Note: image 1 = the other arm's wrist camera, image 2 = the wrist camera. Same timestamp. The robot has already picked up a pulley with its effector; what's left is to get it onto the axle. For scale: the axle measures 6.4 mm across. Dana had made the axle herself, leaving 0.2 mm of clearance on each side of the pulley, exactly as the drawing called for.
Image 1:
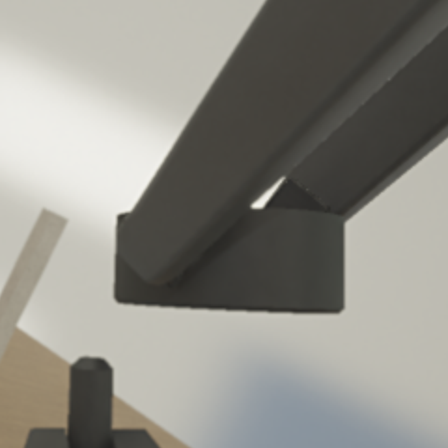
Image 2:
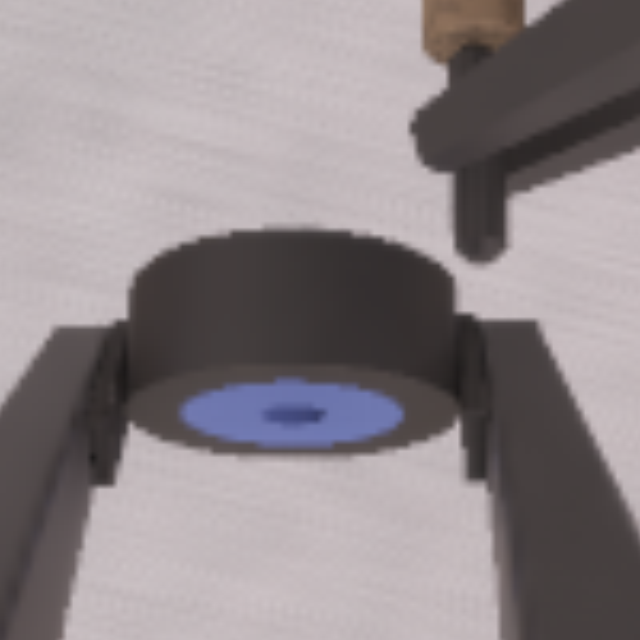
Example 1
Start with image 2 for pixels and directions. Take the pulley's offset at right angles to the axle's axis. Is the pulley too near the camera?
Yes
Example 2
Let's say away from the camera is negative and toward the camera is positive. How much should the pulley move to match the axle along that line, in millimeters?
-12.0 mm
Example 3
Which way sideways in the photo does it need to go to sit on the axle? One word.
right
